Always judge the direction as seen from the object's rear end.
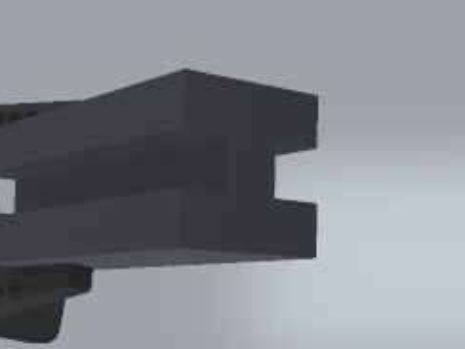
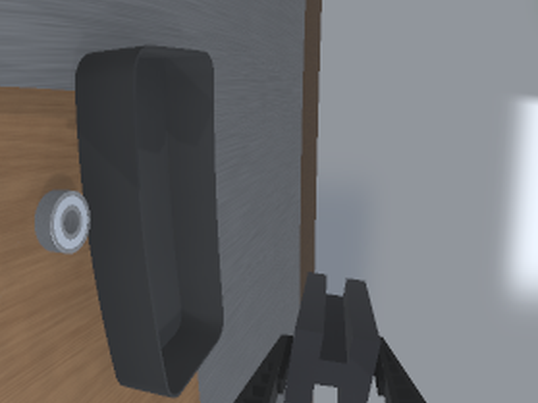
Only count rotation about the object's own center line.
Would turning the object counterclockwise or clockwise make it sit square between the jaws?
Counterclockwise

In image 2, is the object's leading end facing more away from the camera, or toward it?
Away

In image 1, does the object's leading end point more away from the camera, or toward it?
Toward

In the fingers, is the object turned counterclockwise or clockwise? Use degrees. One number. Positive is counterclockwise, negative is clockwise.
-9
